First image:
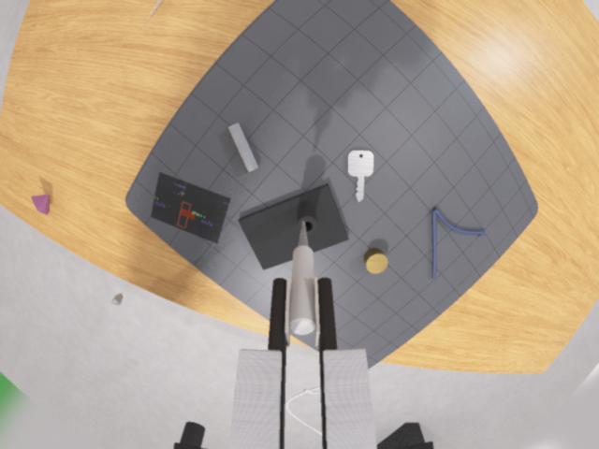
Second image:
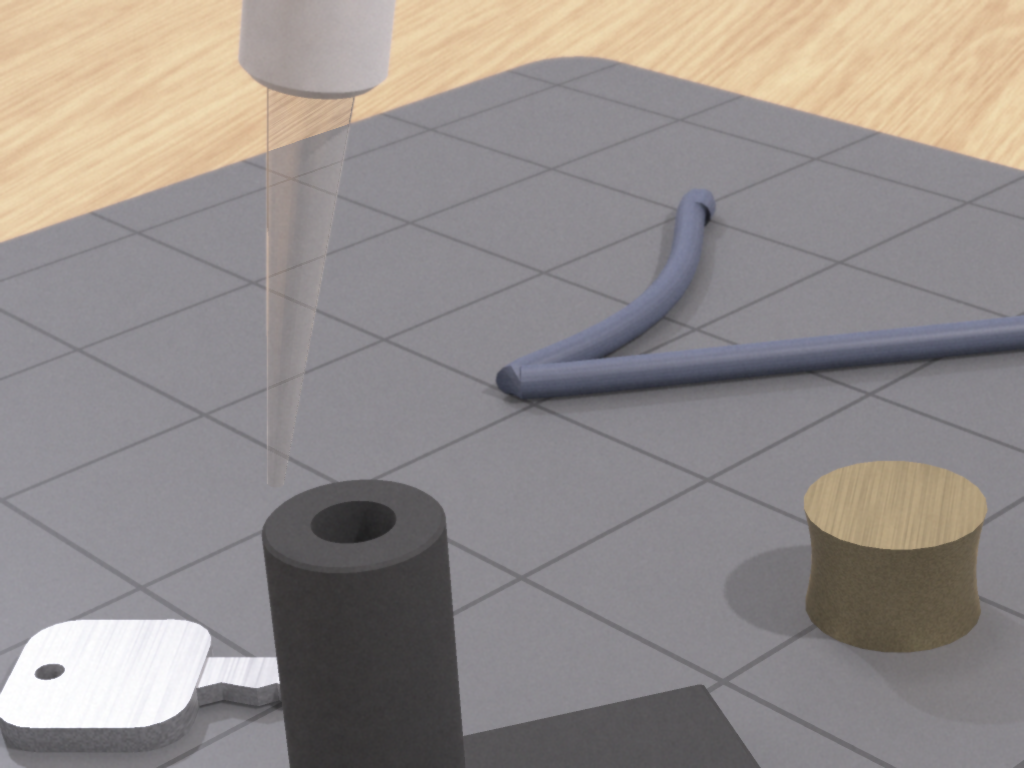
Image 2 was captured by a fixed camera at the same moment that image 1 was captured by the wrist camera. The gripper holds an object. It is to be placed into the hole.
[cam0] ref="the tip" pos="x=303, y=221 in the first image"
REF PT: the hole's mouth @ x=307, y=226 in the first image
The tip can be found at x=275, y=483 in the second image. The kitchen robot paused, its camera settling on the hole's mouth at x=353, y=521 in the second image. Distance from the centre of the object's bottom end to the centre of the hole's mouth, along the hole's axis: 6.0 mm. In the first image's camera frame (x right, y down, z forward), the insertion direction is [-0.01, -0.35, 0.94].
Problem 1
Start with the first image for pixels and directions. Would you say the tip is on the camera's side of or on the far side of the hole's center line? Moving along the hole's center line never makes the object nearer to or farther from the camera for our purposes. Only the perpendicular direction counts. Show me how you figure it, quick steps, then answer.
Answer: The first image: tip at x=303, y=221, hole at x=307, y=226
The second image: tip at x=275, y=483, hole at x=353, y=521
Let g be the gap along the axis, d the offset away from the first image's camera, and s the offset to the right in the first image
s ≈ -3.0 mm
In the first image it looks -4.1 mm out along the axis: 0.35 g + 0.94 d + 0.02 s = -4.1
In the second image it looks 4.4 mm out along the axis: 0.87 g - 0.09 d + 0.48 s = 4.4
Solving: g = 6.0 mm, d = -6.5 mm
So: Camera's side
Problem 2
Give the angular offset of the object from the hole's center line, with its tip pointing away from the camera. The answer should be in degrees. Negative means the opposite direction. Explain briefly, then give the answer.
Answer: If it were straight, the object would be seen about 19° from end-on
It's seen about 30° from end-on
Its back end leans 30 - 19 = 11° away from the camera, so its tip points towards the camera
So: -11
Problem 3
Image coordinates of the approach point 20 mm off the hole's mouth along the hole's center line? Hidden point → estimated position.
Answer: x=307, y=236
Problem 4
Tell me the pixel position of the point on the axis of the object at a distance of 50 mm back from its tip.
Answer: x=303, y=261
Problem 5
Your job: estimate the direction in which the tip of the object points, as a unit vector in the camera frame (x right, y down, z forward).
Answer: [0.00, -0.51, 0.86]
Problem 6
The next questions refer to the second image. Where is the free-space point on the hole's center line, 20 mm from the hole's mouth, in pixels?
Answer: x=334, y=334
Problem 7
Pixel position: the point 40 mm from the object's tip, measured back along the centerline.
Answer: x=311, y=85
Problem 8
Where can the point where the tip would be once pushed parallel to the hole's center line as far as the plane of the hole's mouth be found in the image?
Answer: x=281, y=538
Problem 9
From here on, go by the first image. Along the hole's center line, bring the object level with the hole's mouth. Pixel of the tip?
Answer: x=303, y=219
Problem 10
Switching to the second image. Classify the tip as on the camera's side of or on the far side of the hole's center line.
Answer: Camera's side
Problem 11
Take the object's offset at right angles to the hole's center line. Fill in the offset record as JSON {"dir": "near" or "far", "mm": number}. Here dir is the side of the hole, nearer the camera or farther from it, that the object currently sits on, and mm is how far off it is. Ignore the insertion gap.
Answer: {"dir": "near", "mm": 1.6}
